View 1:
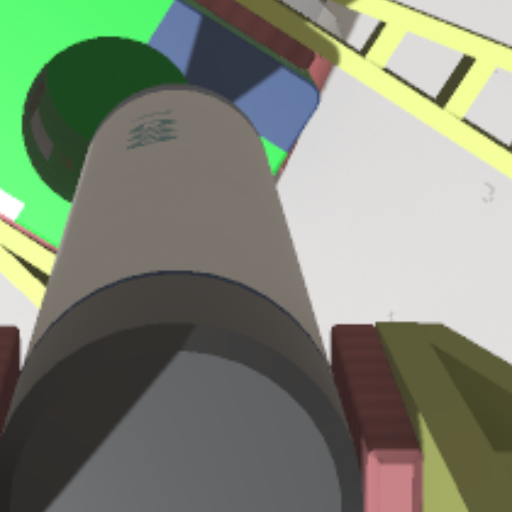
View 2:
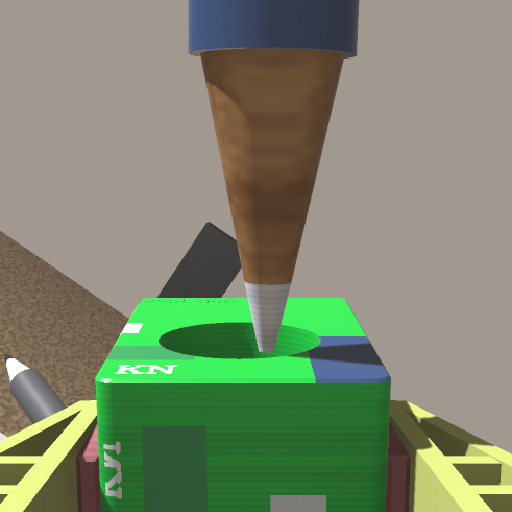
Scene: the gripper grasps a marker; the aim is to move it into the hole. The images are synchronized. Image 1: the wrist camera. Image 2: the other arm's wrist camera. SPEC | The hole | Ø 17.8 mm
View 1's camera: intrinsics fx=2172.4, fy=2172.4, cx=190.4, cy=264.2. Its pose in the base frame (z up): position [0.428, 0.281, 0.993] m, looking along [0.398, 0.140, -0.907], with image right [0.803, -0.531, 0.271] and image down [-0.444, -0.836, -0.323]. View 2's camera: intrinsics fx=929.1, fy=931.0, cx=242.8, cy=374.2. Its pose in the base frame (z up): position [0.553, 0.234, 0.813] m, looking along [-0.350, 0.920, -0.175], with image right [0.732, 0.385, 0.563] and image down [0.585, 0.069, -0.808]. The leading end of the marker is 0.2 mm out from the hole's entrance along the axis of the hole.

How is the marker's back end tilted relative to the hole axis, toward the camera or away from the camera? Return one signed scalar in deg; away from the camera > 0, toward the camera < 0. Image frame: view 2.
0.5

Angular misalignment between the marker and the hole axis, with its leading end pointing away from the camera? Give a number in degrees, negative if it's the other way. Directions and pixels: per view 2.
-0.5

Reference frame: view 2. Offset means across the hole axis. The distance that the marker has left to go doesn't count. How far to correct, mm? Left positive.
2.9 mm

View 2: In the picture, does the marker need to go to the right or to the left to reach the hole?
It needs to go to the left.

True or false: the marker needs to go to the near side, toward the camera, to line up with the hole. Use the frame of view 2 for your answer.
False

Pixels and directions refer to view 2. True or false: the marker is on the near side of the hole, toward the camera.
True
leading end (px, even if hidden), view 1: (176, 133)
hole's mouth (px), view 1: (110, 125)
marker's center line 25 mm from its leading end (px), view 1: (176, 169)
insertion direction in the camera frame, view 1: [-0.01, -0.20, 0.98]
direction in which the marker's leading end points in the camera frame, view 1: [-0.01, -0.18, 0.98]
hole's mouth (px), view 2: (239, 339)
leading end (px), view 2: (266, 350)
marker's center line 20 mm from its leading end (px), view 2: (270, 151)
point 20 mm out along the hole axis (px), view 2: (239, 151)
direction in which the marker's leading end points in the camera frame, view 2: [-0.01, 0.97, 0.25]
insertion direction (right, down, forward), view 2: [0.00, 0.96, 0.26]
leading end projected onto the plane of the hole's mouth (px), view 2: (266, 352)
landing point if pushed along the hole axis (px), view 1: (176, 133)

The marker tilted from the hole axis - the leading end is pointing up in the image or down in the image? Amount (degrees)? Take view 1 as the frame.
down, 0.9 deg
